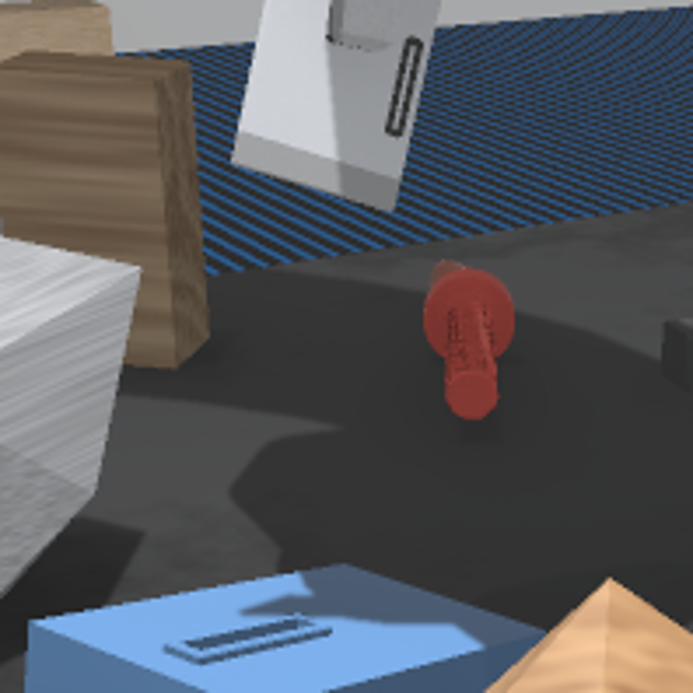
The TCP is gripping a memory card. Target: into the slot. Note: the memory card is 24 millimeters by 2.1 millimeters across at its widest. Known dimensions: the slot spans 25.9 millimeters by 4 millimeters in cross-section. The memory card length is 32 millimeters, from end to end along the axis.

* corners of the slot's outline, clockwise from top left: (179, 642), (298, 617), (318, 624), (200, 650)
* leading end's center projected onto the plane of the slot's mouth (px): (264, 628)
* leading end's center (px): (313, 188)
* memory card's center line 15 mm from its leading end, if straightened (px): (326, 75)
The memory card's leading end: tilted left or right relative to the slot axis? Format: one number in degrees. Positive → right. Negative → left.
-6.1
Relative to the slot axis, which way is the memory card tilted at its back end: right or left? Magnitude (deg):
right, 6.1 degrees
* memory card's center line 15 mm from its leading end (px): (337, 79)
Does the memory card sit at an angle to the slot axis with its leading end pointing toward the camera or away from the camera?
toward
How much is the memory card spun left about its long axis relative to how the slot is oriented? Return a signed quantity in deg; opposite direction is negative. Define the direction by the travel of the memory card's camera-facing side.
27.8
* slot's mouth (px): (251, 633)
